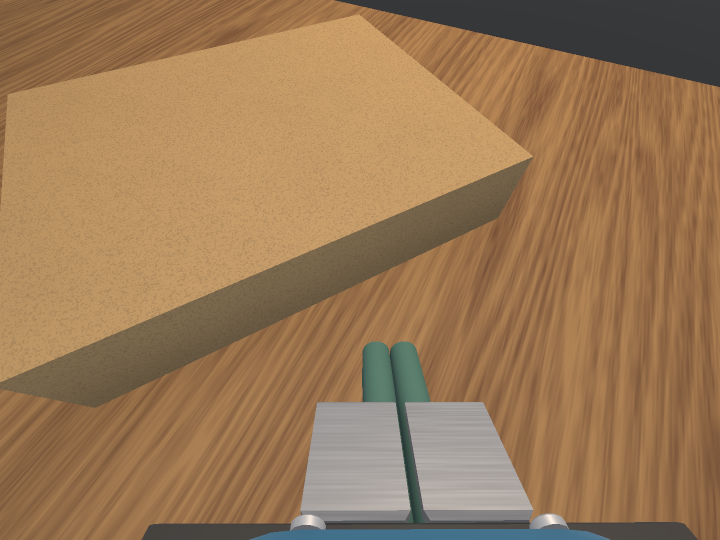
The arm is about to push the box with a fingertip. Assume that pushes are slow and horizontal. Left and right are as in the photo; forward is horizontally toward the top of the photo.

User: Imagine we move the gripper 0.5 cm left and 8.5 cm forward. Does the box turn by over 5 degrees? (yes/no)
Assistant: yes

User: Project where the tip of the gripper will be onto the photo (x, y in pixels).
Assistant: (369, 179)

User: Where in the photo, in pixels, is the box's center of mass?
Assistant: (262, 158)
